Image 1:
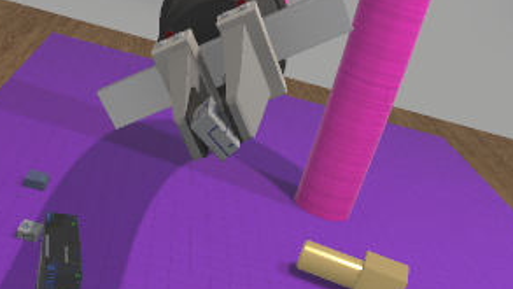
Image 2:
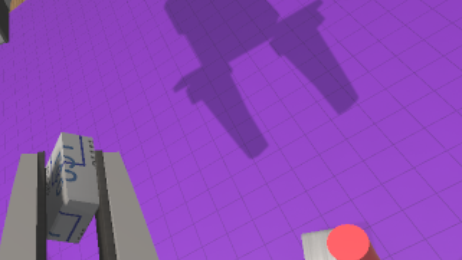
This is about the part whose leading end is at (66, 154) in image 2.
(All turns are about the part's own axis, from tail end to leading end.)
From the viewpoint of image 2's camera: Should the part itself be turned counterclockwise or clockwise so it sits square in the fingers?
counterclockwise

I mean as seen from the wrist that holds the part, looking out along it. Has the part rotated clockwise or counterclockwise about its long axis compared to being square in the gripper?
clockwise

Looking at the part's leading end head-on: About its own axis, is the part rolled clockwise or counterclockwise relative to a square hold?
counterclockwise

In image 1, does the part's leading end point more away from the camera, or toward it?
toward

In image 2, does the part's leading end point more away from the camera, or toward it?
away

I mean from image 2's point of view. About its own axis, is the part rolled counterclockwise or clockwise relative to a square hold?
clockwise
